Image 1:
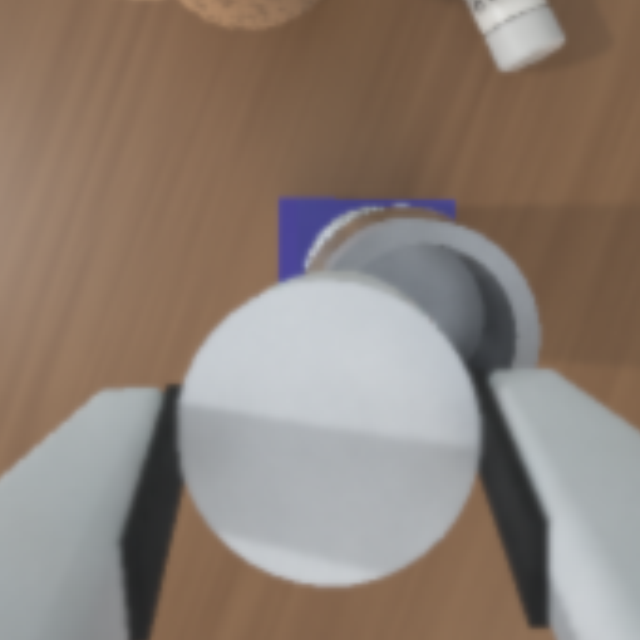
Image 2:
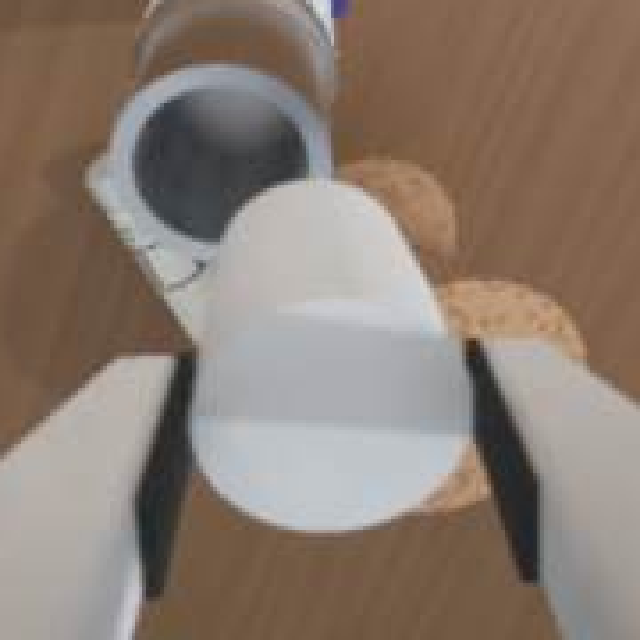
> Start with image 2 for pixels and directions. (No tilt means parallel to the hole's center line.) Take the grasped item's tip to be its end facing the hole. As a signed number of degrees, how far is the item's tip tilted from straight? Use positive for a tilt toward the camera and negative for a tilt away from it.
-3°
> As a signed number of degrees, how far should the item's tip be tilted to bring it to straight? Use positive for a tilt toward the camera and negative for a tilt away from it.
+3°
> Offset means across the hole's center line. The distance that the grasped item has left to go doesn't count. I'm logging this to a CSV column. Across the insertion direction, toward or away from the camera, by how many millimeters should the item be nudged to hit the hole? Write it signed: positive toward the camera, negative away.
-1.5
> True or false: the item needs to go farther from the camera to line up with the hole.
True
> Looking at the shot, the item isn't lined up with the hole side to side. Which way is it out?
Right
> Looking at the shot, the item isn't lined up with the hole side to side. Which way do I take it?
Left
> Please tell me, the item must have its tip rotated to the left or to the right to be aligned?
To the right.
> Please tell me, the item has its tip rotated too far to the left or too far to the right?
Too far to the left.
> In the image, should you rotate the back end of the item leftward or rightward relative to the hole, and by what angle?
Leftward, 3°
